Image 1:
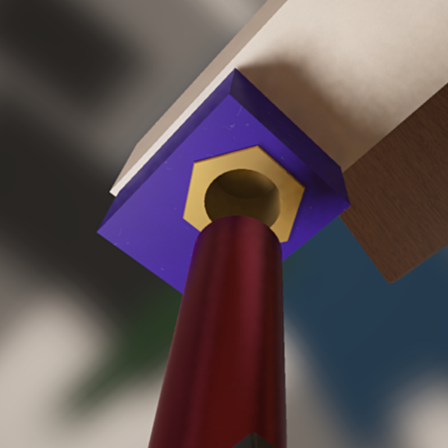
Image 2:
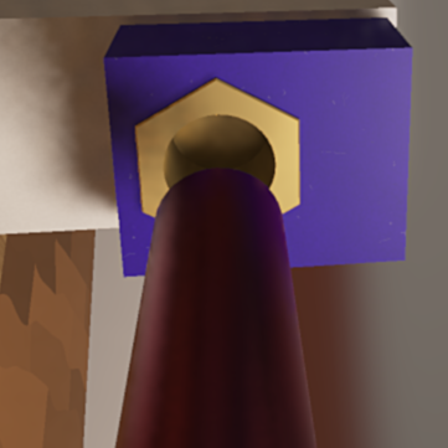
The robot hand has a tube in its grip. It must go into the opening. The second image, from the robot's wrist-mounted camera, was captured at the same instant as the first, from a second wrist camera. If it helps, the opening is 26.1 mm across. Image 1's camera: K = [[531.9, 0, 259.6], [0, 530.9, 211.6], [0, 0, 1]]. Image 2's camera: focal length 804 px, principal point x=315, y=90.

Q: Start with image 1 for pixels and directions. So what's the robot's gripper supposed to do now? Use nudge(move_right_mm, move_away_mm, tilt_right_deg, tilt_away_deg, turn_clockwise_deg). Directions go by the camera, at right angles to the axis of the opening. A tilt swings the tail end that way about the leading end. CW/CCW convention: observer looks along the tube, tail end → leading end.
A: nudge(0.0, 0.0, 0, 0, 0)
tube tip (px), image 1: x=237, y=253
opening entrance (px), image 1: x=242, y=203
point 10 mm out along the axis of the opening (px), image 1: x=241, y=219
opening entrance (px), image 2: x=219, y=167
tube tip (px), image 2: x=219, y=226
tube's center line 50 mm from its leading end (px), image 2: x=217, y=397
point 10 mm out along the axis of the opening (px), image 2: x=219, y=185
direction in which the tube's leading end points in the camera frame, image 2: [-0.11, -0.32, 0.94]
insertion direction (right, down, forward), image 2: [-0.11, -0.32, 0.94]
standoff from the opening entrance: 29.2 mm
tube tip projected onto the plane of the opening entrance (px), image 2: x=220, y=166
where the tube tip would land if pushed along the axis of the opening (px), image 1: x=242, y=204
